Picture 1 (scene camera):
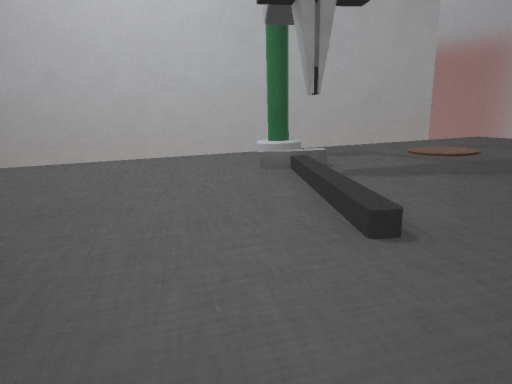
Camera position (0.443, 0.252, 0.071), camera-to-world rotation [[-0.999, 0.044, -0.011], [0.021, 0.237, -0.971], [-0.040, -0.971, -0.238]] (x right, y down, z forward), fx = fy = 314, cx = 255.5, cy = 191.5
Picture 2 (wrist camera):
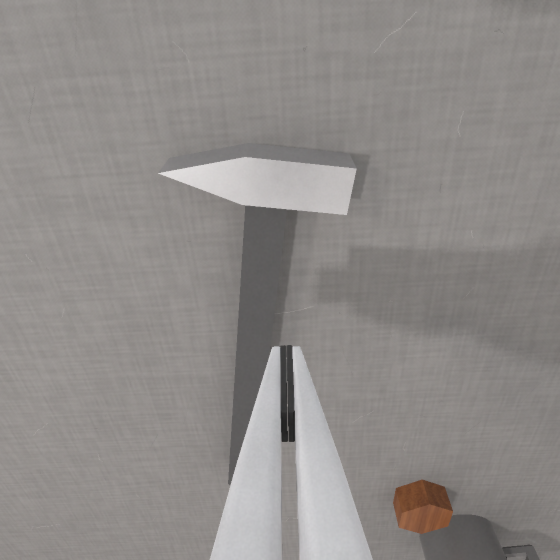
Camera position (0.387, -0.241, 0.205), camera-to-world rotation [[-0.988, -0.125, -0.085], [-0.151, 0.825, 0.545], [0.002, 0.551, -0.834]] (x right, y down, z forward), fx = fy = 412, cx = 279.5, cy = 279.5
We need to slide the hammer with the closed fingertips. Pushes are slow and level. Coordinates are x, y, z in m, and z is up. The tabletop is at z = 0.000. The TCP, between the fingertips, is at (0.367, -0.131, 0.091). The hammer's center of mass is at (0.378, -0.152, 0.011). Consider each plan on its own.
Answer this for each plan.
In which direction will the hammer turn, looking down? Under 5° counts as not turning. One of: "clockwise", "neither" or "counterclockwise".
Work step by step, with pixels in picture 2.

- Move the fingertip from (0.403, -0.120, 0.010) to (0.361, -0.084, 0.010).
Center of mass: (270, 216)
Path: (216, 261) to (281, 320)
Looking along the push, its line passes 0.041 m right of the center of mass.
Pushing on the right turns it counterclockwise.
Answer: counterclockwise

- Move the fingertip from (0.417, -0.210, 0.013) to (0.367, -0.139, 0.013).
Center of mass: (270, 216)
Path: (197, 82) to (286, 244)
Looking along the push, its line passes 0.001 m left of the center of mass.
That leaves almost no lever to turn it.
Answer: neither
